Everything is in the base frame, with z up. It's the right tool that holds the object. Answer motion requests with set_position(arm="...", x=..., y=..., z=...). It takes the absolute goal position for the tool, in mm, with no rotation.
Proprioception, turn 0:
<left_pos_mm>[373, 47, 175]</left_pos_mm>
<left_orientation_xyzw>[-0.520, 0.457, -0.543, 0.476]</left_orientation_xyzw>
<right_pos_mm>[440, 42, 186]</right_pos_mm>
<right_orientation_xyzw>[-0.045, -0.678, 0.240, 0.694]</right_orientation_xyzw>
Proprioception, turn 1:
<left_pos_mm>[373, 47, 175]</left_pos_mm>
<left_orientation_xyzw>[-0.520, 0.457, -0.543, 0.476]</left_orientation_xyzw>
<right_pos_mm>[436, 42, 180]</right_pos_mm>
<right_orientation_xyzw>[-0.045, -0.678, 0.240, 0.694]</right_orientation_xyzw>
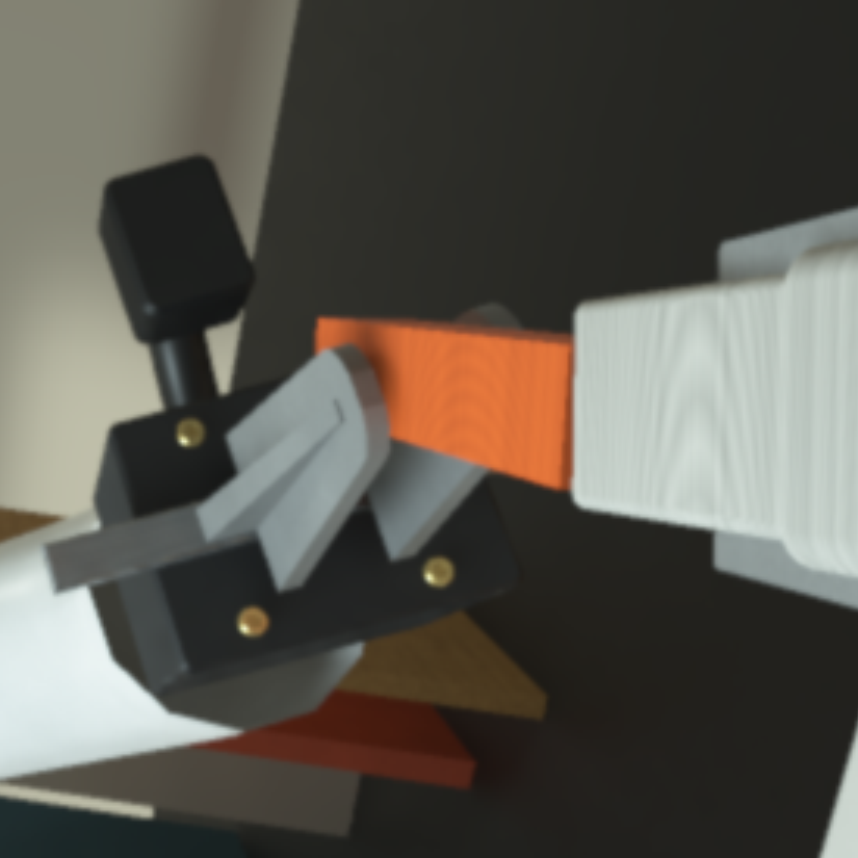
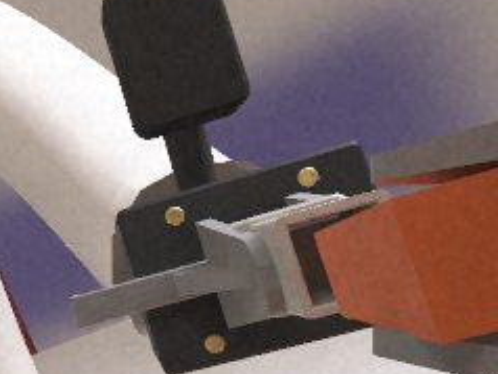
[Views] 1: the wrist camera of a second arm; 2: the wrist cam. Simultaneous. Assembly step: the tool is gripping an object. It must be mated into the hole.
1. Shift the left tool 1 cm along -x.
set_position(arm="left", x=363, y=47, z=175)
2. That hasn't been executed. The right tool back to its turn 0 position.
set_position(arm="right", x=440, y=42, z=186)
